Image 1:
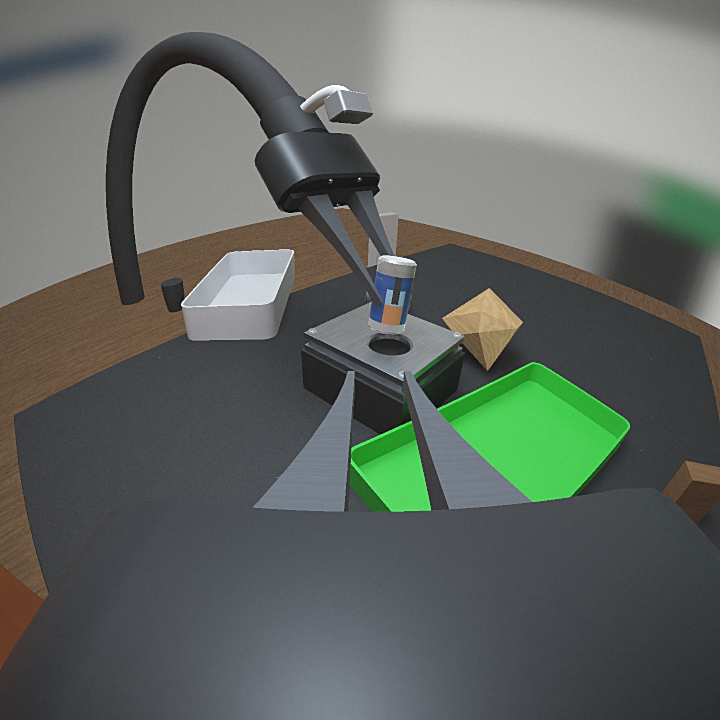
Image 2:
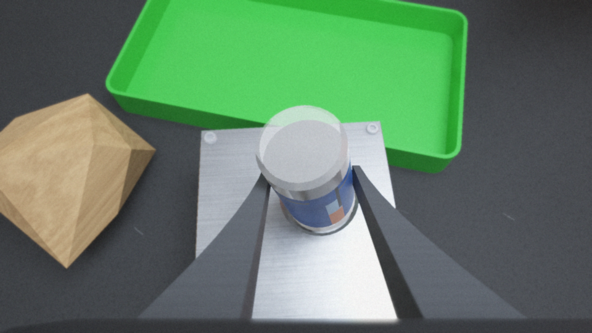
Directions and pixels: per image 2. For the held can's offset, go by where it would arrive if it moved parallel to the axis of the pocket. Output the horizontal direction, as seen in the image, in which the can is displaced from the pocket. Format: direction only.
right

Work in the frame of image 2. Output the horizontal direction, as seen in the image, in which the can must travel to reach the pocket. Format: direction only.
left

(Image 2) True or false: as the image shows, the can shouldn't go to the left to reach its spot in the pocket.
False

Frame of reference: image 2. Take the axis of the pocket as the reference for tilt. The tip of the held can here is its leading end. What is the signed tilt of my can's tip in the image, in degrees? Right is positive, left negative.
9.8°

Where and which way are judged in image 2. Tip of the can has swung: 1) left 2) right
2

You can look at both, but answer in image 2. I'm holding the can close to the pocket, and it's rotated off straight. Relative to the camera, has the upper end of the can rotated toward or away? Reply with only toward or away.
toward

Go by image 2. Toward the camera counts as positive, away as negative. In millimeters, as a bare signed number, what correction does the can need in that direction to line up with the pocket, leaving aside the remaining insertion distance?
-5.4

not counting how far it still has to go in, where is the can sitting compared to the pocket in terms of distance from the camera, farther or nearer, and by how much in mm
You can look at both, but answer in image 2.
nearer, 5.4 mm

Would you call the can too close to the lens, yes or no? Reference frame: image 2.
Yes
